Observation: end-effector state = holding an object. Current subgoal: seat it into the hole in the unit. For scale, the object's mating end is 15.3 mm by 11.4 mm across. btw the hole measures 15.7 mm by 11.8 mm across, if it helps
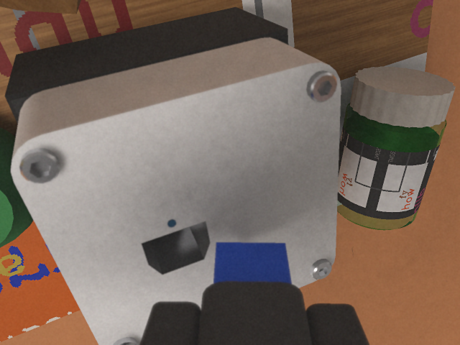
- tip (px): (250, 261)
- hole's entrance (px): (179, 250)
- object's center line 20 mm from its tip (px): (252, 335)
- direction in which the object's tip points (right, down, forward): [0.02, -0.50, 0.86]
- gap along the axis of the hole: 10.5 mm
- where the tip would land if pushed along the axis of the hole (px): (233, 233)

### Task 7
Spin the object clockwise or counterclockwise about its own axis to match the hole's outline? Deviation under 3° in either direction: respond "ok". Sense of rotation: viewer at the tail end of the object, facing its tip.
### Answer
counterclockwise

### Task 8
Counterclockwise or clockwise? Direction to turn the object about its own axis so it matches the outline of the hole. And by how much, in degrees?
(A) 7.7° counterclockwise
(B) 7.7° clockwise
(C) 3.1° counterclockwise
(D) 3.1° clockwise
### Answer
A

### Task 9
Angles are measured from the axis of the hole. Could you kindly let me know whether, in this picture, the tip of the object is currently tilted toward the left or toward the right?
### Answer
The tip is tilted toward the right.

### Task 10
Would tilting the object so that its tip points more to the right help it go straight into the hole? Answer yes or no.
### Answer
no

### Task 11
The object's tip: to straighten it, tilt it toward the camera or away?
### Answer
Toward, by 8.1°.
